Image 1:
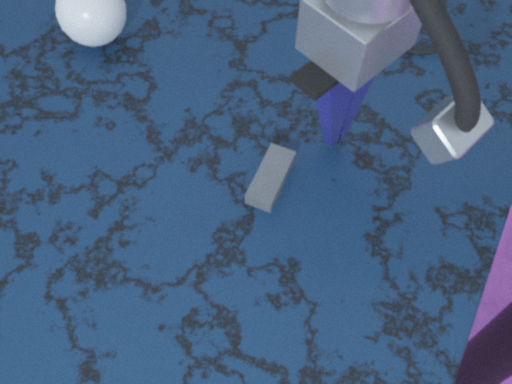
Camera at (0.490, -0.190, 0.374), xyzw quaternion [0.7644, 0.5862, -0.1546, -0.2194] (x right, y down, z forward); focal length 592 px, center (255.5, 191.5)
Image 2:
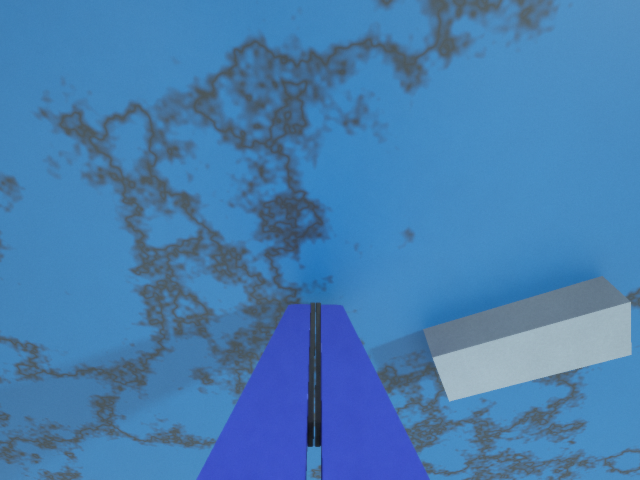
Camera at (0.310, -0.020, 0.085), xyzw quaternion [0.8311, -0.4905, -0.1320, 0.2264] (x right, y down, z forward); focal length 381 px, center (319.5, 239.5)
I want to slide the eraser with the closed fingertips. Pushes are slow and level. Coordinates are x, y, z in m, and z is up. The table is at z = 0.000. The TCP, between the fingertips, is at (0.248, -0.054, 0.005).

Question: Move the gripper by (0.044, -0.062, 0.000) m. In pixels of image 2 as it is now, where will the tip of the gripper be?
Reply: (604, 288)

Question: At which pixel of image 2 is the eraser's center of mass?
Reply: (522, 341)

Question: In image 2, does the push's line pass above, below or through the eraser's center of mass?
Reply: Above it

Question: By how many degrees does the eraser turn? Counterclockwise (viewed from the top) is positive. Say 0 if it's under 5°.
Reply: -9

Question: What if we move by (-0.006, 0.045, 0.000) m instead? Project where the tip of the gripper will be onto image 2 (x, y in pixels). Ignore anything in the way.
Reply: (147, 264)

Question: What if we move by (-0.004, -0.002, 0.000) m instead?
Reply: (316, 326)

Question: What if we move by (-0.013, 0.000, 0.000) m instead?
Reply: (294, 343)

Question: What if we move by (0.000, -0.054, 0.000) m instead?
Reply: (467, 377)
